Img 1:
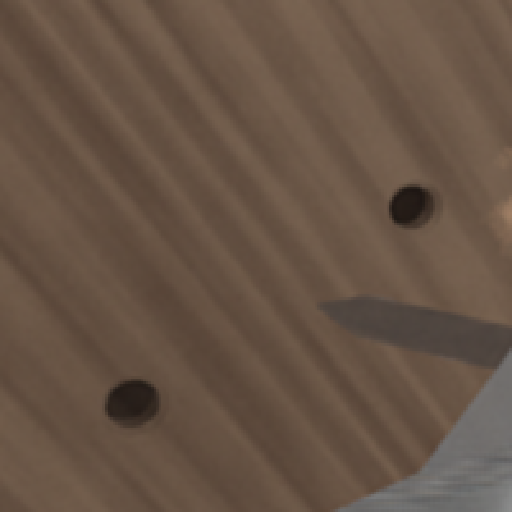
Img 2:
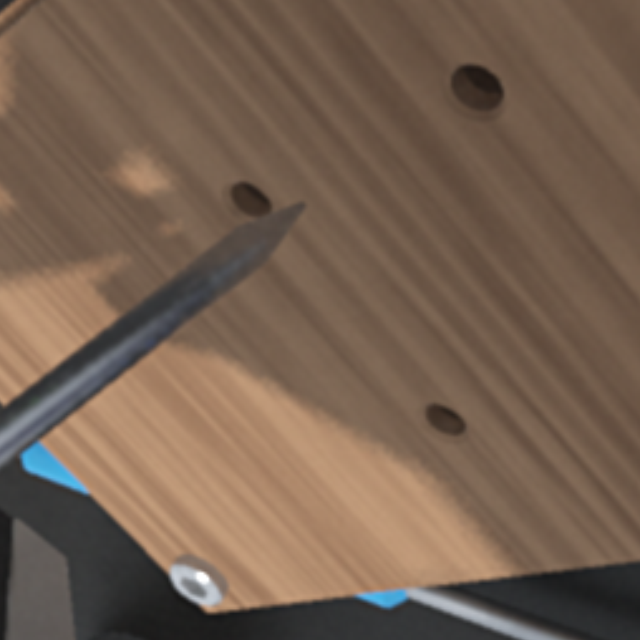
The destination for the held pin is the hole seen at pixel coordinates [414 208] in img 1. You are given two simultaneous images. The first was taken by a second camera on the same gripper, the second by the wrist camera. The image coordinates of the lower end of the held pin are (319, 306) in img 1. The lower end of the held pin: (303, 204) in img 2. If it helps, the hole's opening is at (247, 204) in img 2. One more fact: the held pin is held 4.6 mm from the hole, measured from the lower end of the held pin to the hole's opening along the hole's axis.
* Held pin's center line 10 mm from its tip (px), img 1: (418, 328)
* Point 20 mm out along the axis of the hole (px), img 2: (103, 389)
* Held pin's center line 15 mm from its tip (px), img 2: (133, 336)
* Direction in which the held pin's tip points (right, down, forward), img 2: [0.77, -0.60, 0.21]
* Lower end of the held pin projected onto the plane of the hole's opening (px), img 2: (335, 161)
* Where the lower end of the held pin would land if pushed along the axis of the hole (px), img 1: (298, 289)

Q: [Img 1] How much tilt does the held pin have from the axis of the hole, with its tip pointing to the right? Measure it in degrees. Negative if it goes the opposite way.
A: -21

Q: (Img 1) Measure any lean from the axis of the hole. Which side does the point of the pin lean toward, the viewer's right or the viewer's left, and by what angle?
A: The viewer's left, 21°

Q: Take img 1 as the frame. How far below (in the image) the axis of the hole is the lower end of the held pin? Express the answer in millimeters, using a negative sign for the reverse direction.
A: +4.4

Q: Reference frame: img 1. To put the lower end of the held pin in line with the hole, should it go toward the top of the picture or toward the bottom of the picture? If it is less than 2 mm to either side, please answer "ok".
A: Up

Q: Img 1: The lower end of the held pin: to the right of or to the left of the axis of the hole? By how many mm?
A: 9.2 mm left

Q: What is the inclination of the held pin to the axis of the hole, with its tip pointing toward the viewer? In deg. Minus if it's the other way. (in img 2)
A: +16

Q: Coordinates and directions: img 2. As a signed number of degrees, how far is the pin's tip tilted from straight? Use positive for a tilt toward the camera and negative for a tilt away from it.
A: +16°

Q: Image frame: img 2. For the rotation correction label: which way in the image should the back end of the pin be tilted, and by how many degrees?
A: Right, 14°
